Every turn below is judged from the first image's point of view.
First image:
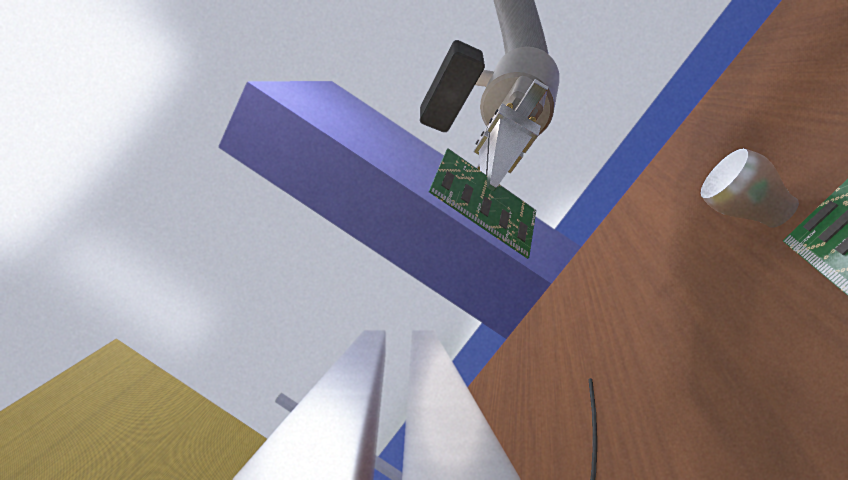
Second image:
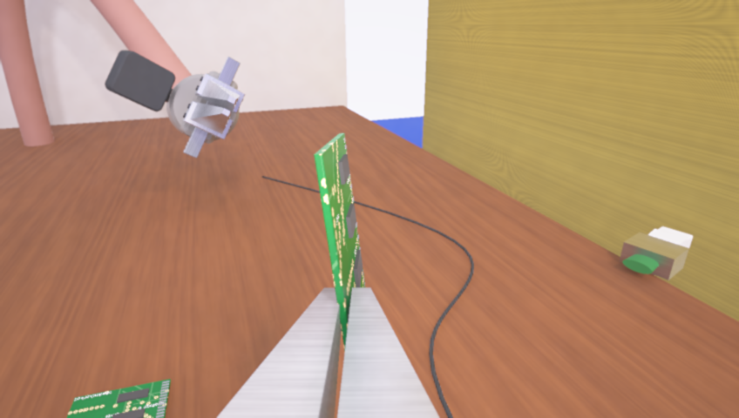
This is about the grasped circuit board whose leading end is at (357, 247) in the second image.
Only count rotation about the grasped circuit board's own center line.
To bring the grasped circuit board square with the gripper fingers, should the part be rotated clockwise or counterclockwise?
Counterclockwise
